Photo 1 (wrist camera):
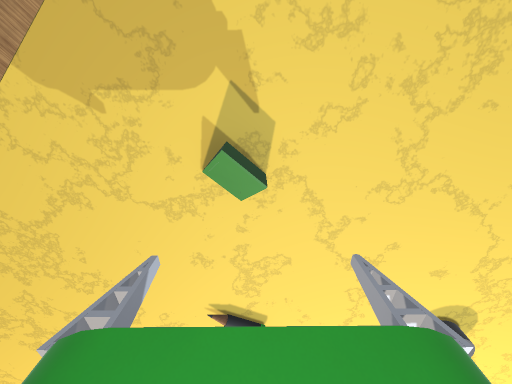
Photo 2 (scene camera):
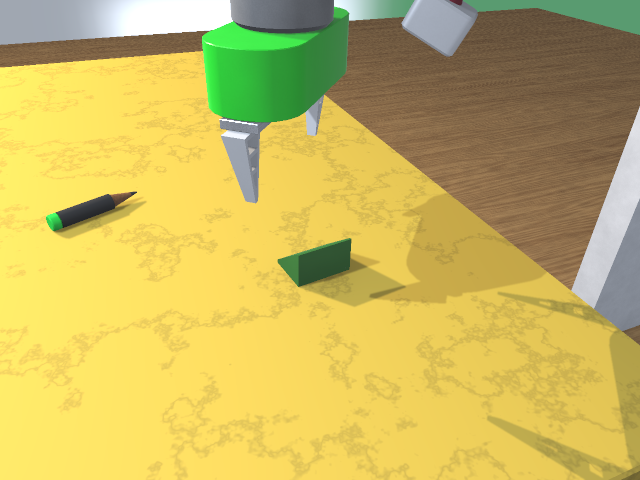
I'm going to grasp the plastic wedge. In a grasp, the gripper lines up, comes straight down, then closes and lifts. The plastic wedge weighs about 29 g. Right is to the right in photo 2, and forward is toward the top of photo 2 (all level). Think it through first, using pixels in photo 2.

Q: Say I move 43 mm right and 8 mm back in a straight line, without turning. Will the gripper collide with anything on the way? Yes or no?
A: Path of the gripper's tip: (285, 163) to (346, 169)
Height above the table: 101 mm to 101 mm
Nothing is in the way.
Answer: No
